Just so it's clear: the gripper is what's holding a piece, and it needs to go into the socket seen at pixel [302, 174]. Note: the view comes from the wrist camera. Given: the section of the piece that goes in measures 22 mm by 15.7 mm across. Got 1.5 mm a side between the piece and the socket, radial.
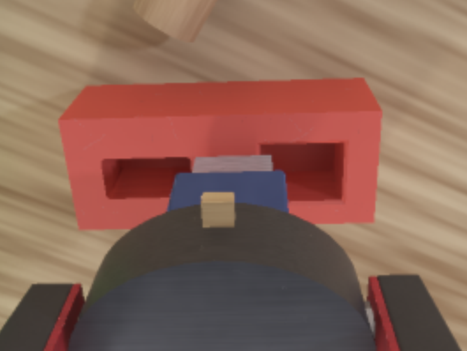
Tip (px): [234, 179]
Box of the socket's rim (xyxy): [259, 143, 345, 203]
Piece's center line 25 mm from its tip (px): [232, 217]
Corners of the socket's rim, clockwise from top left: [259, 145], [345, 143], [342, 201], [261, 203]
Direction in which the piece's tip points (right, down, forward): [0.00, -0.51, 0.86]
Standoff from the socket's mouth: 2.7 mm

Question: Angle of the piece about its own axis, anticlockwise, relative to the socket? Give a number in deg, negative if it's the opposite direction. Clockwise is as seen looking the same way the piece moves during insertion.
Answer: 0

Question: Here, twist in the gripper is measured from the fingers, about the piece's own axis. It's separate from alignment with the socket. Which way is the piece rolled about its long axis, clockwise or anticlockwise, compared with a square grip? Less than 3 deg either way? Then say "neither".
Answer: neither

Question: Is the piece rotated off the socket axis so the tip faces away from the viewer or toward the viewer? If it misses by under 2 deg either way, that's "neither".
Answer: neither
